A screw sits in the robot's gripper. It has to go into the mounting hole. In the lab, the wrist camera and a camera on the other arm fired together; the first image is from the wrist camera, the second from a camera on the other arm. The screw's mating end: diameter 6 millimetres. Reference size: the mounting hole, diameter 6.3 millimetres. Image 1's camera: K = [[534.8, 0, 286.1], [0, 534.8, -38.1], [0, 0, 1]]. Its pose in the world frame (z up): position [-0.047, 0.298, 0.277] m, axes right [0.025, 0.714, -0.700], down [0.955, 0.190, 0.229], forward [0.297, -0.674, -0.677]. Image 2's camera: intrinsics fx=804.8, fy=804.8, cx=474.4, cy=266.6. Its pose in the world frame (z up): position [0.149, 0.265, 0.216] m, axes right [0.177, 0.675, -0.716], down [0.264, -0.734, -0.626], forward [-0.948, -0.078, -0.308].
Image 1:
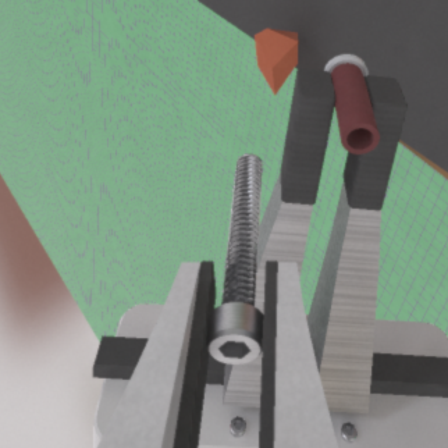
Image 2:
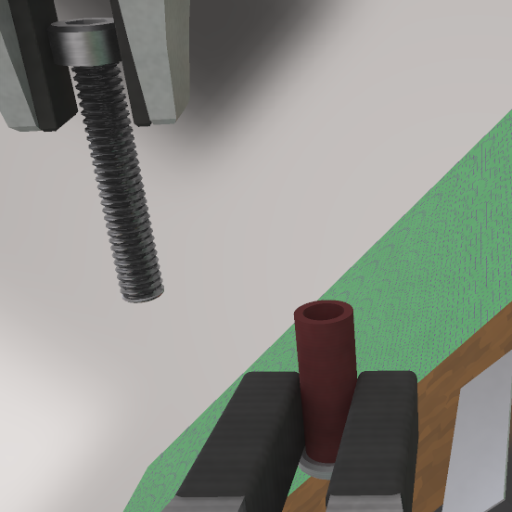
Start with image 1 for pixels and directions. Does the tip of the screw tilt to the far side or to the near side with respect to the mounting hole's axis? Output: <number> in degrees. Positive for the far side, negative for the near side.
-3
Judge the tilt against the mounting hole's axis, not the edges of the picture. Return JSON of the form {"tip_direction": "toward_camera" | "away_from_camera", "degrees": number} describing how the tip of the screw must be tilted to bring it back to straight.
{"tip_direction": "away_from_camera", "degrees": 3}
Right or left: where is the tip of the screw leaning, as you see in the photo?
right
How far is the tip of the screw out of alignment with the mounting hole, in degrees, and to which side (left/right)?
2 degrees, right
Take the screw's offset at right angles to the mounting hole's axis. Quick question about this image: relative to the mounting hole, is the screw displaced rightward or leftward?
It's displaced leftward.
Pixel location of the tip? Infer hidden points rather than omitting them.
(249, 162)
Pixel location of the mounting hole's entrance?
(360, 139)
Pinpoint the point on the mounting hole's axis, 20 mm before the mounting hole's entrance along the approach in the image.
(375, 209)
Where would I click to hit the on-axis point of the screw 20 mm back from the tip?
(243, 244)
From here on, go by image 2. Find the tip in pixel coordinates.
(143, 294)
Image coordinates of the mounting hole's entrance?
(323, 311)
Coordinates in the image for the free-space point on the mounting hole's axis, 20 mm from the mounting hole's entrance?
(314, 186)
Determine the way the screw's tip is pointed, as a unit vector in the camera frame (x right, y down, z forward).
[0.02, 0.91, 0.42]
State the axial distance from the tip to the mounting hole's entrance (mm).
5.2
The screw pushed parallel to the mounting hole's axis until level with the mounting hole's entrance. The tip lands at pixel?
(148, 326)
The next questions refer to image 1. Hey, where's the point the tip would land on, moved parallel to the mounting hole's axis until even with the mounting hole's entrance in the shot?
(250, 146)
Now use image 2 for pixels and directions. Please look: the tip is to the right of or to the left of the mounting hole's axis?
Left
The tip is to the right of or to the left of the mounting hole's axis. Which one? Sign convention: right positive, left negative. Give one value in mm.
-25.4
